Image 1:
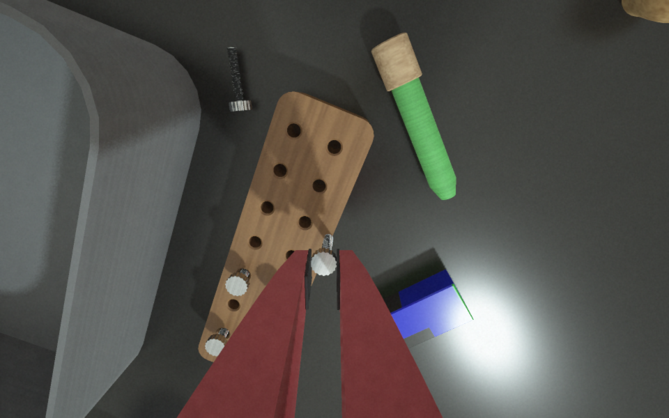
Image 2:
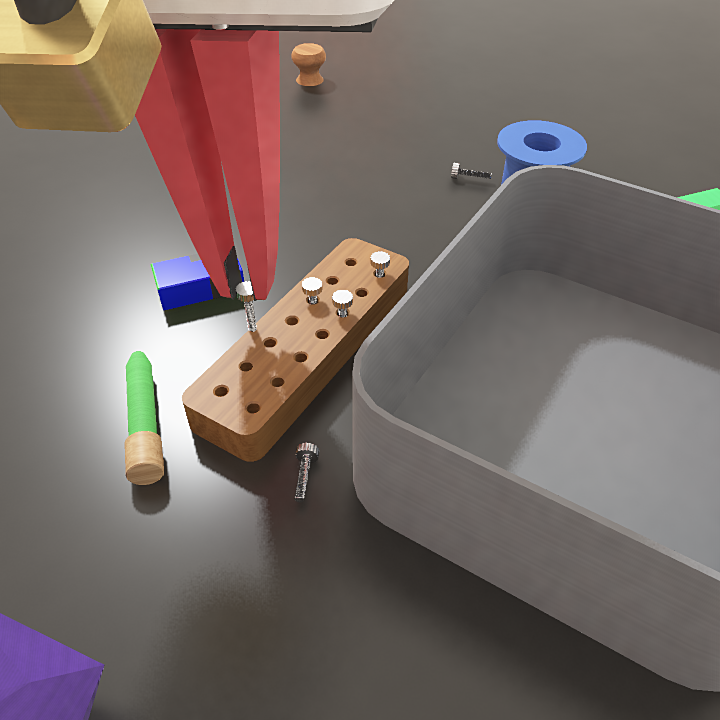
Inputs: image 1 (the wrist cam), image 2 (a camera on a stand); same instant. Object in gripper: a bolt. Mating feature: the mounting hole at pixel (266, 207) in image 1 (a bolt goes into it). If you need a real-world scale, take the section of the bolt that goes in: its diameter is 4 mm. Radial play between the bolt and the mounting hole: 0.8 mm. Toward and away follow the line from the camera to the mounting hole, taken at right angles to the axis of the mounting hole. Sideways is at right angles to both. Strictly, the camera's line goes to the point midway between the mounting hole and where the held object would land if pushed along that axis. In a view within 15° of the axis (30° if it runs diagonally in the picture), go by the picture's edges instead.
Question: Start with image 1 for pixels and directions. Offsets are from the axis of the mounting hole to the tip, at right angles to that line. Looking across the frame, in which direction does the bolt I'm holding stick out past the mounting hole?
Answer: To the right.
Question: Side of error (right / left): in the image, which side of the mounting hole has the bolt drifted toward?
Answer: Right
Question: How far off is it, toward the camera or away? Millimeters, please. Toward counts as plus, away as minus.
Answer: -0.7 mm
